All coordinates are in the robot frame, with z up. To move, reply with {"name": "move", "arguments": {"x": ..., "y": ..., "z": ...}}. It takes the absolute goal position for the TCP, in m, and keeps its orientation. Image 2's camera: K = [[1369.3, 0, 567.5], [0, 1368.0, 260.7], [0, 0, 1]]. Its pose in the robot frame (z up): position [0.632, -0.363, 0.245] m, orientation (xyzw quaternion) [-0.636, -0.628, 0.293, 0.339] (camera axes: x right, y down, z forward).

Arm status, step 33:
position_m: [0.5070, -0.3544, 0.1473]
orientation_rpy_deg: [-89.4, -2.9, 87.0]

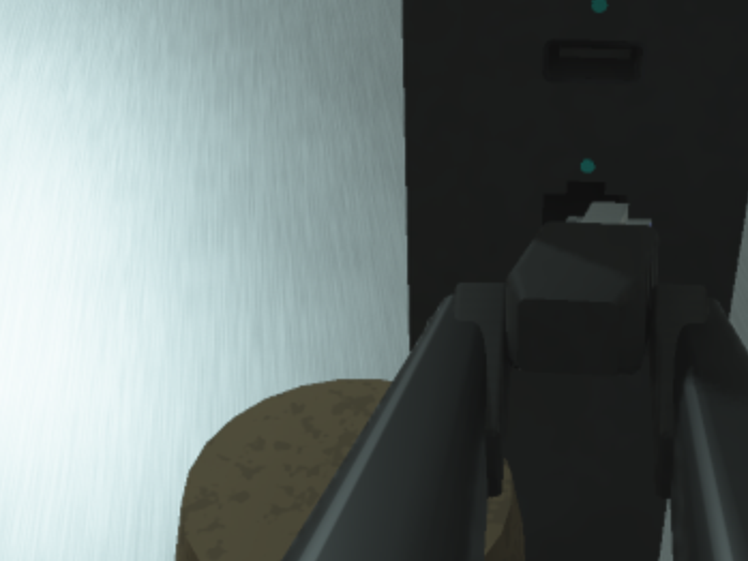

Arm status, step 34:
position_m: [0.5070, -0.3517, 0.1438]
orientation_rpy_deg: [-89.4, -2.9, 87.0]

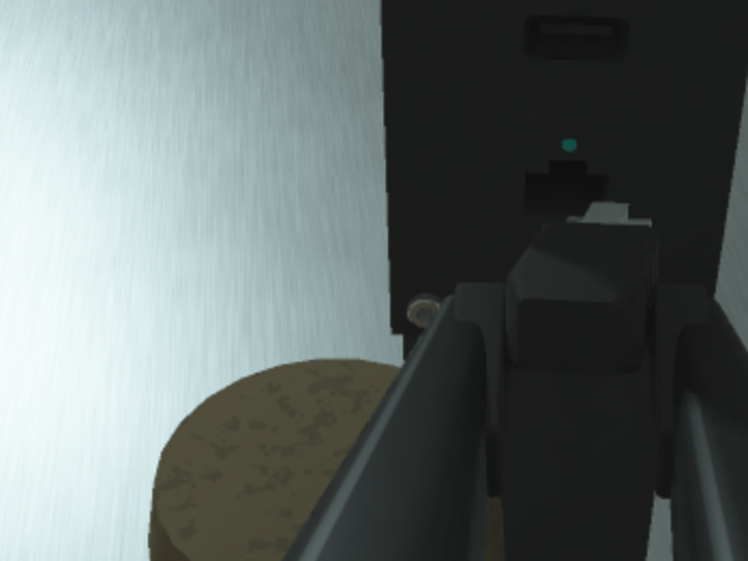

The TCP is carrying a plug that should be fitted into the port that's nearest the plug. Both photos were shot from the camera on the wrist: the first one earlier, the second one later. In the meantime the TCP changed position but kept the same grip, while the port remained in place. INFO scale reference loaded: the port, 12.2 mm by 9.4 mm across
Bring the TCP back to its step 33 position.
{"name": "move", "arguments": {"x": 0.5070, "y": -0.3544, "z": 0.1473}}
